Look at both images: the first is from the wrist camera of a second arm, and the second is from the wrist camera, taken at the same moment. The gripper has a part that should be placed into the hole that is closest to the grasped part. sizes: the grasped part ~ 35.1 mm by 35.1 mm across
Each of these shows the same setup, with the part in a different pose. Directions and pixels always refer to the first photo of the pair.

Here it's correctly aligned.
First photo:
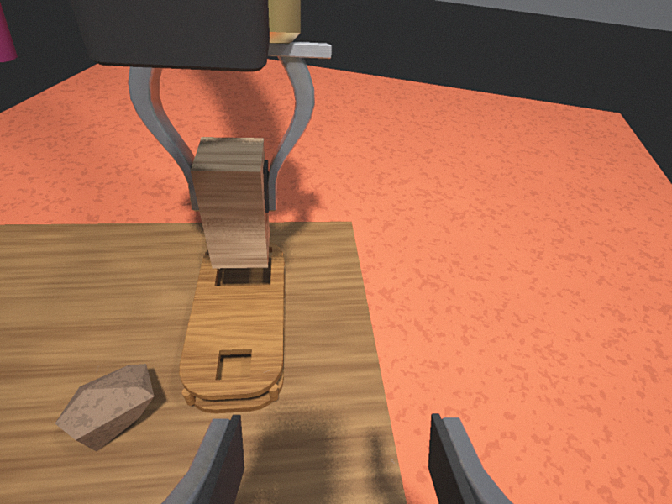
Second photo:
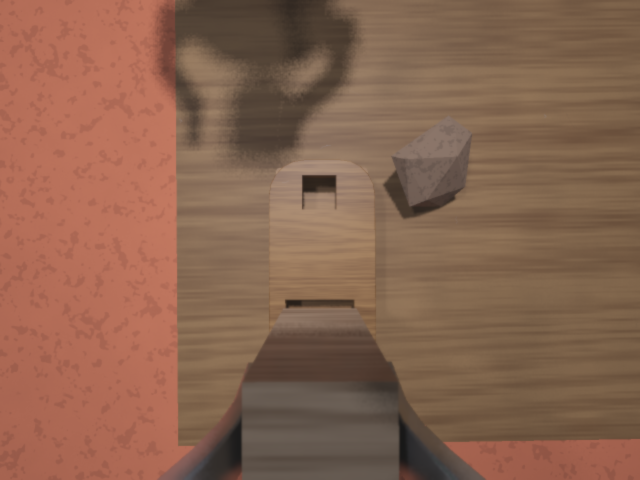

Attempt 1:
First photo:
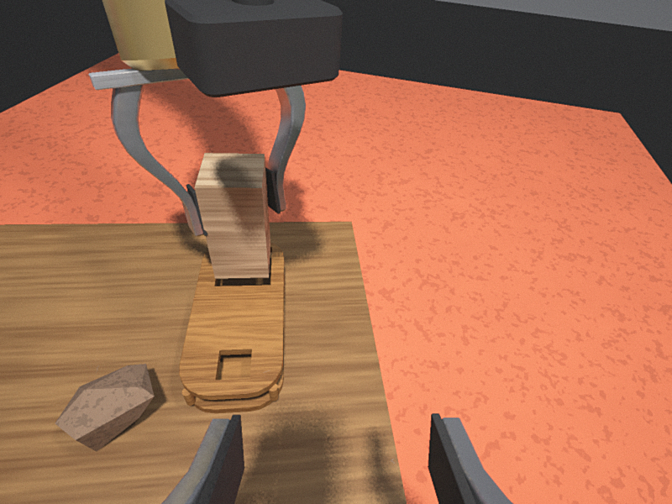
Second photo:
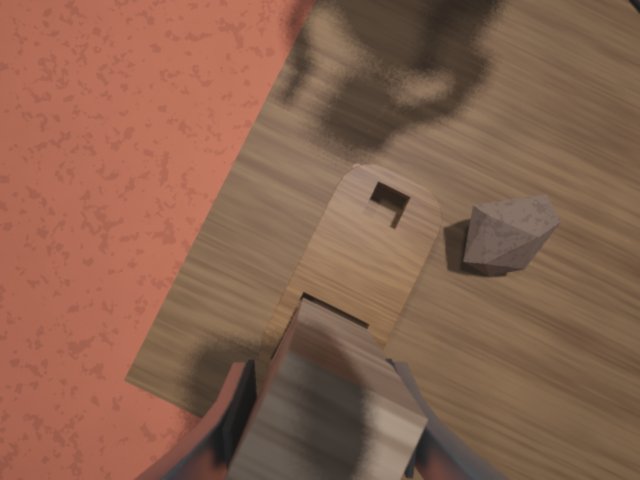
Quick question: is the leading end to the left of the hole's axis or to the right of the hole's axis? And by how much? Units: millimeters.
right, 0.1 mm

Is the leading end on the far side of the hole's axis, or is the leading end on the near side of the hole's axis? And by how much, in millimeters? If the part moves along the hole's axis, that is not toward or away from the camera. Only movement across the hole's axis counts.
far side, 0.9 mm

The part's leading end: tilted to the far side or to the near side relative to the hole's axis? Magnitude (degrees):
0°

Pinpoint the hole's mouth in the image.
(244, 265)

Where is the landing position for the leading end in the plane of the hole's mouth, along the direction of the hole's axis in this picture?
(245, 264)

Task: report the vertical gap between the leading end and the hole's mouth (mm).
5.7 mm

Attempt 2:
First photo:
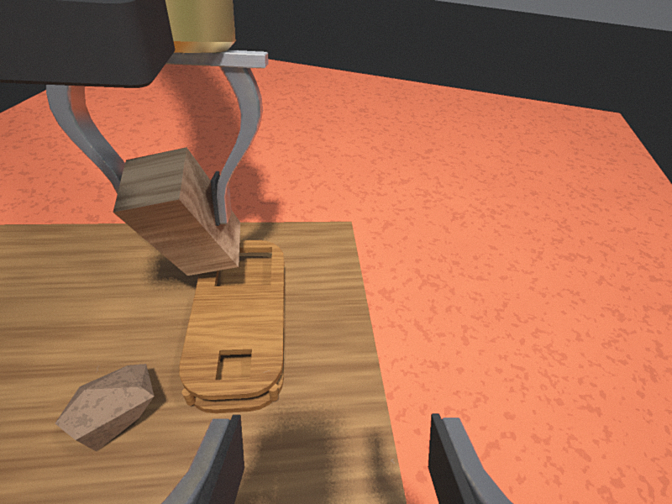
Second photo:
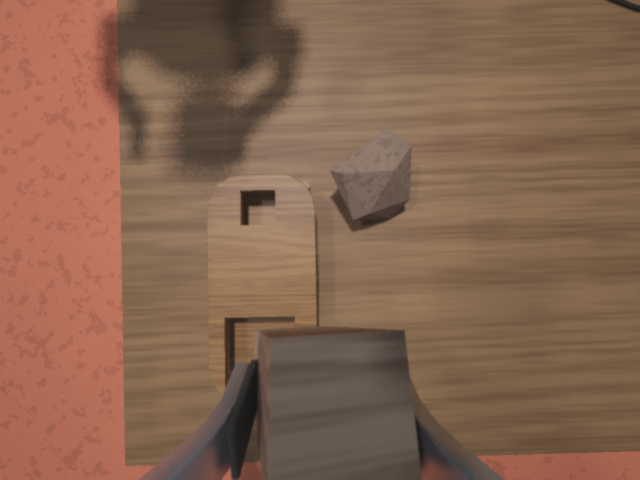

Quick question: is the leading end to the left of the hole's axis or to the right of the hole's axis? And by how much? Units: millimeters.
left, 17.8 mm

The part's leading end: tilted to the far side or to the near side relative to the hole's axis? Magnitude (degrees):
far side, 11°

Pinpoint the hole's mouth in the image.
(244, 265)

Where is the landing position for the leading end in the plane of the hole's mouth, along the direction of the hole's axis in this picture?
(218, 265)

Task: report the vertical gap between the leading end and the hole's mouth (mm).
16.6 mm

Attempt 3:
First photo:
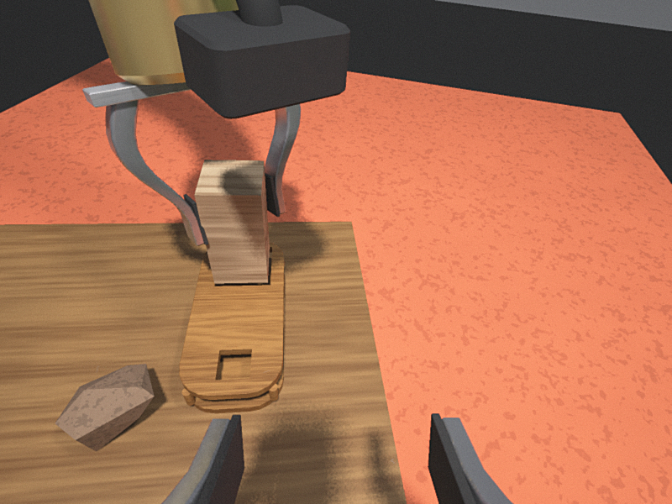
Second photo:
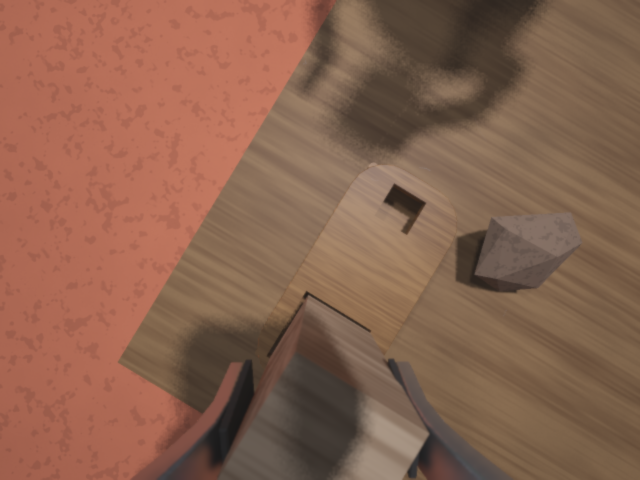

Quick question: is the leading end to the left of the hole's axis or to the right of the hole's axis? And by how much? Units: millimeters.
left, 0.8 mm

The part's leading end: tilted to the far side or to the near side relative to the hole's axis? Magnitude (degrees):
0°

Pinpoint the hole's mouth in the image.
(244, 265)

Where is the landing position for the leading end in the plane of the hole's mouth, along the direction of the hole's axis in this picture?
(243, 265)

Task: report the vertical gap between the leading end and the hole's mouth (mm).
1.8 mm

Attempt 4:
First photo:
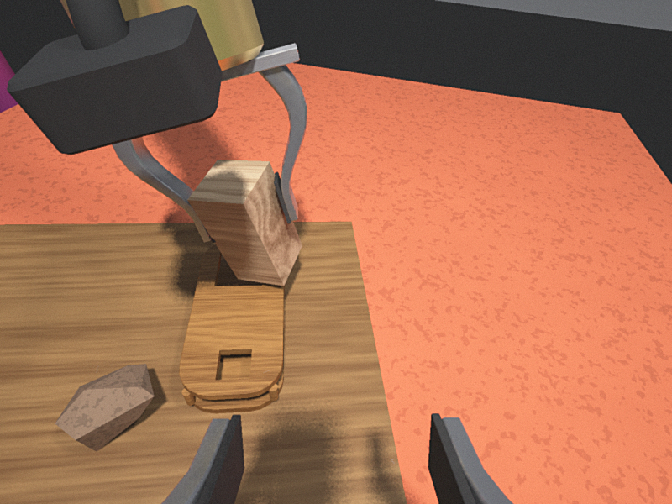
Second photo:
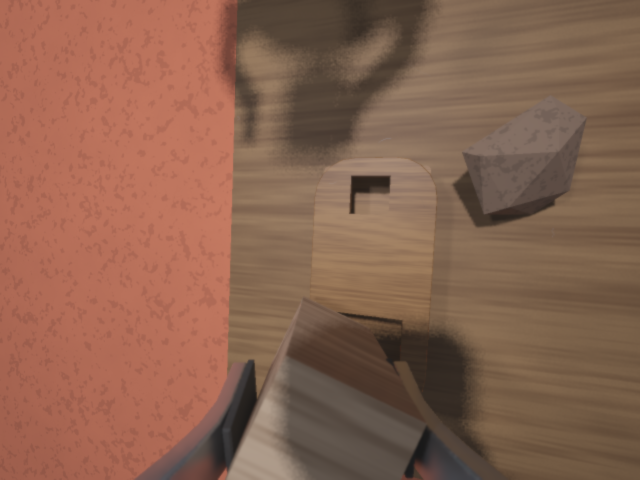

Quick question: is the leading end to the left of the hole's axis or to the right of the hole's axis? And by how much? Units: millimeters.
right, 17.8 mm

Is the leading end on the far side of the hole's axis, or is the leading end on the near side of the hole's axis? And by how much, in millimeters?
near side, 6.0 mm

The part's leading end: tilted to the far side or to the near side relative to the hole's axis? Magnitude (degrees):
far side, 1°

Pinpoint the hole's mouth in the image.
(244, 265)

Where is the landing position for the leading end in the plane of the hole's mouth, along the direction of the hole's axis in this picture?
(271, 269)

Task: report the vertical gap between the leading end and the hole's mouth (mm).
7.1 mm
